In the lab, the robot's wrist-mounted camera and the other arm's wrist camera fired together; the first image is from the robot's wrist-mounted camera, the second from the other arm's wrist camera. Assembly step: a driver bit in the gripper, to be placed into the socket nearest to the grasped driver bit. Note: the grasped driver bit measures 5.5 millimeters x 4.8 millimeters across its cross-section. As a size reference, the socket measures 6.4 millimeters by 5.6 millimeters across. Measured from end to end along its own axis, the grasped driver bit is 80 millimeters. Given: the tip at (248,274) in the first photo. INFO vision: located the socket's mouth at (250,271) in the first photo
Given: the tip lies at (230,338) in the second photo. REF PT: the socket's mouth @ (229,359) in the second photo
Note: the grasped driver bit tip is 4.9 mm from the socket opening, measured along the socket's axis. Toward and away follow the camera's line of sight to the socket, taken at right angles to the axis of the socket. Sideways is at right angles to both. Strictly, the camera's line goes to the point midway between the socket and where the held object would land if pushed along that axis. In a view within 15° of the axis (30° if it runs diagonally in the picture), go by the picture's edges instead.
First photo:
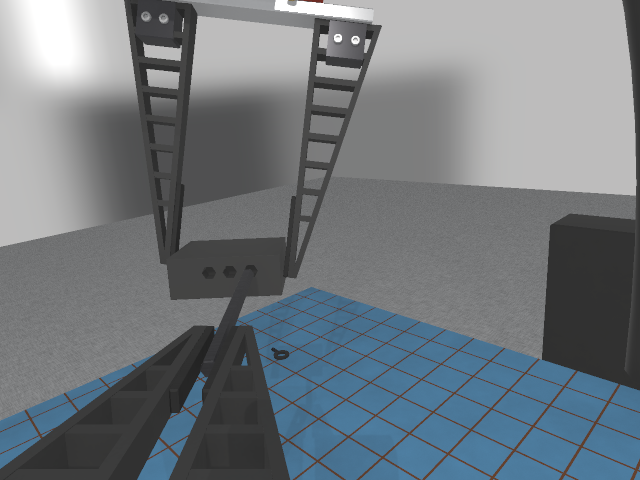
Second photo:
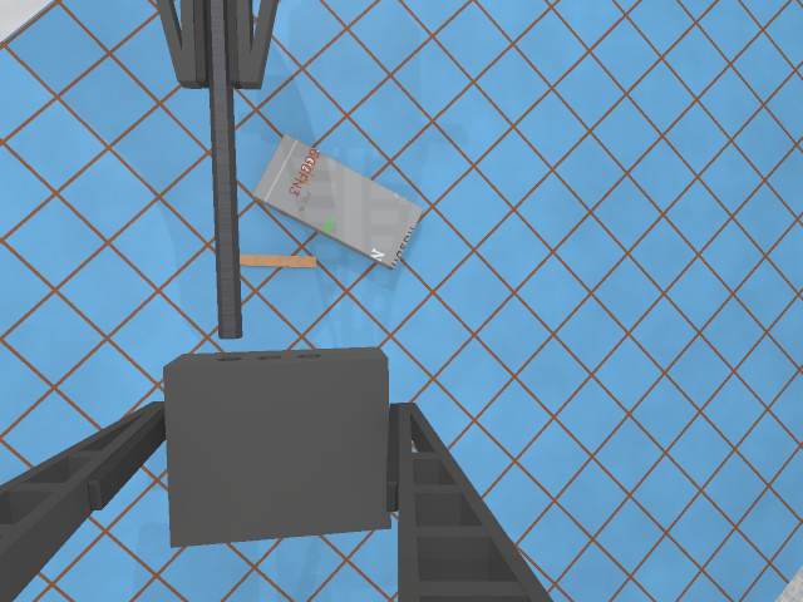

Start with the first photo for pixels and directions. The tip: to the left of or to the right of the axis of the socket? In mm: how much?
left, 0.4 mm
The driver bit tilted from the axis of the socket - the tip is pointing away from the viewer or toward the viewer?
toward
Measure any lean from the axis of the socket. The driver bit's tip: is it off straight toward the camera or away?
Toward, by 2°.
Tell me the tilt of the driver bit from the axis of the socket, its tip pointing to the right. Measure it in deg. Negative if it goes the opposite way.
-2
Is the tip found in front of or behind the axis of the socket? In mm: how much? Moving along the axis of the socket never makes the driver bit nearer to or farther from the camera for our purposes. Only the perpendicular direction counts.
behind, 0.3 mm
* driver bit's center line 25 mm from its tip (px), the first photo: (239,294)
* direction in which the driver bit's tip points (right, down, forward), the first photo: [-0.02, -0.24, 0.97]
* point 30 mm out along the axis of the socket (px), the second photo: (225,232)
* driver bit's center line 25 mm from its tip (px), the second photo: (226,233)
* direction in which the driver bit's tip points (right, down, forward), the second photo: [0.03, 1.00, 0.02]
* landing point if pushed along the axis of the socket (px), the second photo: (231,359)
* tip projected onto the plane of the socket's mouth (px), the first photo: (249,271)
